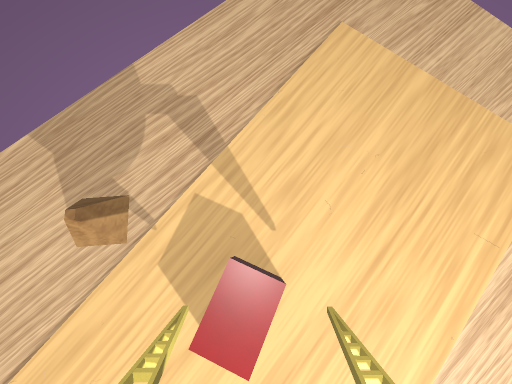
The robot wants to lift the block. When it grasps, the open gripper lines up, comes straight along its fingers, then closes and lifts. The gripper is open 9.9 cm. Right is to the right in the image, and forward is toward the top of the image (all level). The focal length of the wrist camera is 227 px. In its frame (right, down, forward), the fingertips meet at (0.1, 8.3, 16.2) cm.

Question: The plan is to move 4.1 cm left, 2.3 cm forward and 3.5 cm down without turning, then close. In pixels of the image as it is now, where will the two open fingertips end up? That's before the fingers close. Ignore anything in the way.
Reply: (155, 269) and (266, 270)

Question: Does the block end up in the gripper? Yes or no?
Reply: No
